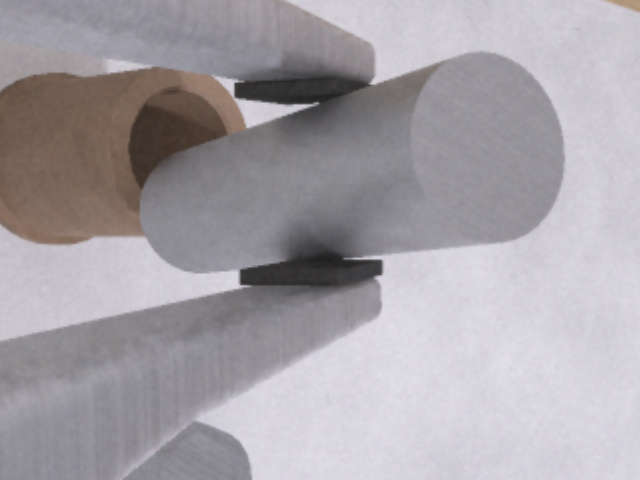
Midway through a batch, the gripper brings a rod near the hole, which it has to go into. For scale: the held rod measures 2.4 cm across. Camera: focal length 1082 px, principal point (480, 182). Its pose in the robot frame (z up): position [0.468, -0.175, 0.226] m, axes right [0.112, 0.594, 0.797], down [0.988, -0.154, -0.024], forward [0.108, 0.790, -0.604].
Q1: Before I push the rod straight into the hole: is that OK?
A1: Not yet. Swing the rod's tail end 5° down in the image and 16° away from the camera, pivoting on its tip. Move the rod 12 mm up in the image and 5 mm away from the camera. Then guide it straight in.

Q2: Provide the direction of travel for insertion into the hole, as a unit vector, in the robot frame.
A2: [0.00, 0.00, -1.00]

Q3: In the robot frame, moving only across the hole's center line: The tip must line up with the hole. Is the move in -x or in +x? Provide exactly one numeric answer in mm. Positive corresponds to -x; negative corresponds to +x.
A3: 11

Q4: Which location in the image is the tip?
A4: (201, 210)

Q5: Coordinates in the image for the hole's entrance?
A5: (184, 150)

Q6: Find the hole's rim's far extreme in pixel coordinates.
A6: (232, 150)

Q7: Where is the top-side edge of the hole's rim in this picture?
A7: (181, 89)

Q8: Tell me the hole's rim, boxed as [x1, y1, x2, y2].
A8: [131, 89, 232, 211]

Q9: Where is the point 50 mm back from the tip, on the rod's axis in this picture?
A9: (327, 182)

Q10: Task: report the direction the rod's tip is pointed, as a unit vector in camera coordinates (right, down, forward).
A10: [-0.60, 0.11, 0.79]

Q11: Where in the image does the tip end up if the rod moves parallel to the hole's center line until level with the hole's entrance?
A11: (165, 211)

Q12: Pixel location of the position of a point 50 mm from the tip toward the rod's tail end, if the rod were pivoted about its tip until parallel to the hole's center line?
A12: (396, 208)

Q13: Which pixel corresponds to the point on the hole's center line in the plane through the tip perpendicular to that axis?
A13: (219, 148)

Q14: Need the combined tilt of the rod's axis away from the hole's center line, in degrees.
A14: 17°

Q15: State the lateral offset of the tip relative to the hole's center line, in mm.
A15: 13 mm
